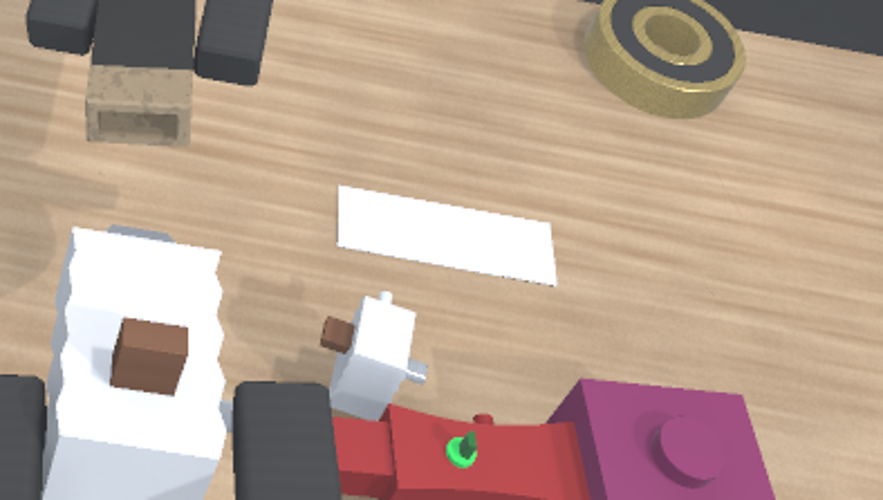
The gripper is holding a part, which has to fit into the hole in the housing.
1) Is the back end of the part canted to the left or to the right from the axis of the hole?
Right

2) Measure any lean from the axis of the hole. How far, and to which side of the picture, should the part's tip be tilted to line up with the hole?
2° to the right

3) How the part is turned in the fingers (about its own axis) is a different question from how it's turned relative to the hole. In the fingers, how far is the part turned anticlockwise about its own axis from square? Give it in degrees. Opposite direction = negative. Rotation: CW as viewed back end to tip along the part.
-11

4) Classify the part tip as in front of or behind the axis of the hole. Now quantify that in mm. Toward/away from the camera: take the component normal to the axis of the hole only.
In front, 6 mm

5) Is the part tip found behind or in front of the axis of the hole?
In front

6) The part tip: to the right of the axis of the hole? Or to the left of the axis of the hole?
Right

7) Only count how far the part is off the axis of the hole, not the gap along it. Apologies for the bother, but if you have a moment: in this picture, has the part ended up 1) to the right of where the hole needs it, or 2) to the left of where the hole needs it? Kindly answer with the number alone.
1

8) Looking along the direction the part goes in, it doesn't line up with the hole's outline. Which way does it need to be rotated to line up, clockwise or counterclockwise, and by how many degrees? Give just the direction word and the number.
counterclockwise 10

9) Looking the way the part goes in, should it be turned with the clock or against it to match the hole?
Against it

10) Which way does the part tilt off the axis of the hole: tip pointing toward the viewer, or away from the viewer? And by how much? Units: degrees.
Away, 2 degrees

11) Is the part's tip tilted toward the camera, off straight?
No.

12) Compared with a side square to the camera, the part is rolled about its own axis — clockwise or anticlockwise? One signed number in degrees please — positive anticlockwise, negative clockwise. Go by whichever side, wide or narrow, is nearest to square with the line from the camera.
-9
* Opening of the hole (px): [137, 125]
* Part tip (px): [137, 236]
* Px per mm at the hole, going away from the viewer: 5.8
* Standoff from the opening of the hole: 23 mm
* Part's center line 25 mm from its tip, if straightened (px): [119, 451]
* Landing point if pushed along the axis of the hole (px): [150, 88]
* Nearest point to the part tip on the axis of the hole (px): [124, 274]
